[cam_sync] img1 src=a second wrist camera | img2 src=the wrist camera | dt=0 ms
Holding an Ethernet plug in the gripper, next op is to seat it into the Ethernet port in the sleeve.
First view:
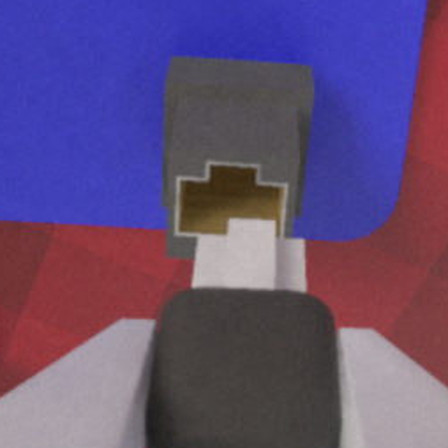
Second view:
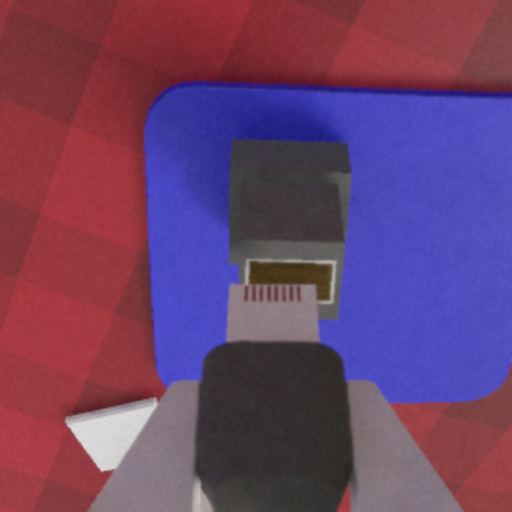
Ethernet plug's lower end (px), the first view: (250, 261)
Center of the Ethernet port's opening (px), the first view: (230, 209)
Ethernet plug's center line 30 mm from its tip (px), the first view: (242, 438)
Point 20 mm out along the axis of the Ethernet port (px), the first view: (223, 304)
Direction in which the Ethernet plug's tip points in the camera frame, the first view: [0.04, -0.58, 0.81]
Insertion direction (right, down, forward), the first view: [0.04, -0.58, 0.81]
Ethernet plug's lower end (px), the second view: (272, 302)
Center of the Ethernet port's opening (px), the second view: (290, 281)
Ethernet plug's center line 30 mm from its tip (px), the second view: (274, 467)
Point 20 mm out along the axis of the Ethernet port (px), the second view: (293, 375)
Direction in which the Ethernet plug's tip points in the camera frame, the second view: [-0.08, -0.40, 0.91]
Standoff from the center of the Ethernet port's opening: 8 mm
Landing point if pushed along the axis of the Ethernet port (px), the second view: (272, 268)
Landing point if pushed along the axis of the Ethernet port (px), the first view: (251, 227)
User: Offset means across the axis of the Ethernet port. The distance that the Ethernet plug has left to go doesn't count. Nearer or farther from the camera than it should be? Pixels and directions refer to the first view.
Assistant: farther
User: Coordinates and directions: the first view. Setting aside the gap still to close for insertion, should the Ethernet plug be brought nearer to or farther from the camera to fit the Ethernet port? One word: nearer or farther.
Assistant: nearer
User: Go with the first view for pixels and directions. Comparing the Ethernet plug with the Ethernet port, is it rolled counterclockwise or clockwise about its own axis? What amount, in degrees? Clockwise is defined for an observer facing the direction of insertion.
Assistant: Counterclockwise, 1.7 degrees
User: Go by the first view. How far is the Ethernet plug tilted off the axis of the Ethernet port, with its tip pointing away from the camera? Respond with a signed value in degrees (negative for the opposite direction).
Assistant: 0.0
